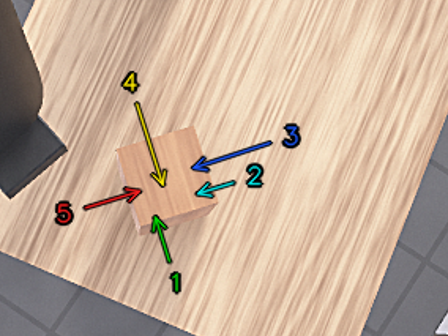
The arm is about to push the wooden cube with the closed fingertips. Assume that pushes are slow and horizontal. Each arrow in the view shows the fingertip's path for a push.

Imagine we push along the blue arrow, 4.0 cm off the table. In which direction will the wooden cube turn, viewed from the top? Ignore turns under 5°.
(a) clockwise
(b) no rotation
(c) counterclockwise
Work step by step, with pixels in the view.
The push goes from [270, 142] to [193, 168].
In the view, it goes mostly left.
The center of mass is at [164, 184]. Projected to the push's height, it's at [166, 177].
The push's line passes through the center of mass.
Pushing left, through the center of mass, slides it with almost no turn.
Answer: b
